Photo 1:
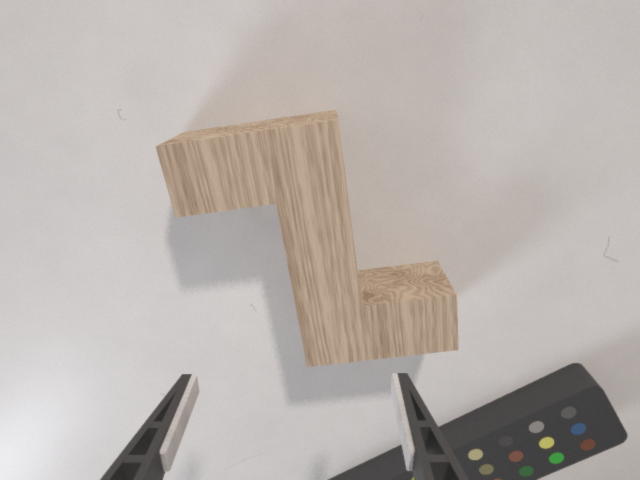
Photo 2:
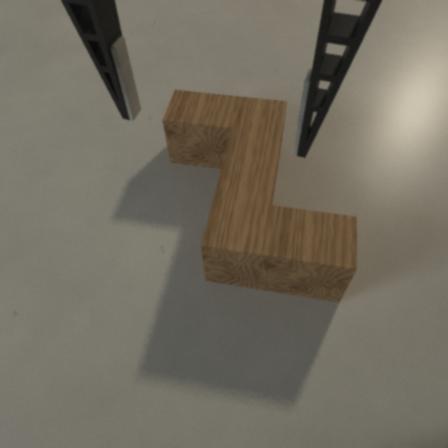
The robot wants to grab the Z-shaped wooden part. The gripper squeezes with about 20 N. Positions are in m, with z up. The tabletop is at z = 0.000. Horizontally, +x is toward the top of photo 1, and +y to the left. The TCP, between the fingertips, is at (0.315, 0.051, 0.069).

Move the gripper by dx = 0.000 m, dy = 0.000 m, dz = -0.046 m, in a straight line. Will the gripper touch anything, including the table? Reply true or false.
true

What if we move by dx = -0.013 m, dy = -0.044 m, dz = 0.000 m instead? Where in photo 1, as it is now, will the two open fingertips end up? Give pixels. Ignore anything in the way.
(340, 416) and (527, 415)

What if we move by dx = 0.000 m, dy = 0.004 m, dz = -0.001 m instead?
(188, 379) and (378, 378)

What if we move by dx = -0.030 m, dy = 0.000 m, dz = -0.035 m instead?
(229, 383) and (374, 382)

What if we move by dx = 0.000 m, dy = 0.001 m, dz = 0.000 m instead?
(195, 383) and (388, 382)

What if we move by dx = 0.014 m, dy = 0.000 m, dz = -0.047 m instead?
(226, 273) and (376, 272)

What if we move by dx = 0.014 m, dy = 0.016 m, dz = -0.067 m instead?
(200, 253) and (335, 251)

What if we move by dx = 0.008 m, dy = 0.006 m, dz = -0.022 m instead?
(194, 322) and (364, 321)

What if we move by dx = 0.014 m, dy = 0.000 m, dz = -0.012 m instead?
(203, 321) and (388, 319)
